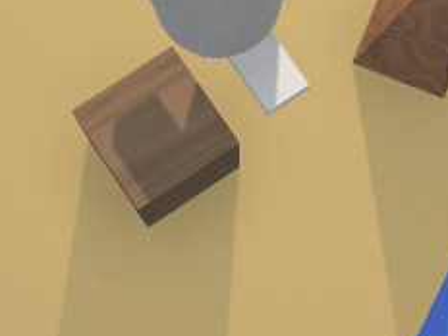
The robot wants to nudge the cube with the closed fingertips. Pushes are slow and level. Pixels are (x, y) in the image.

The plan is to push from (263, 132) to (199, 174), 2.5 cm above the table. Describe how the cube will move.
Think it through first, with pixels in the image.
In the image, it goes mostly left.
The center of mass is at (159, 140).
The push's line passes below the center of mass.
Pushing left, below the center of mass, turns it clockwise.
Answer: It slides, and turns clockwise by about 25° (seen from above).
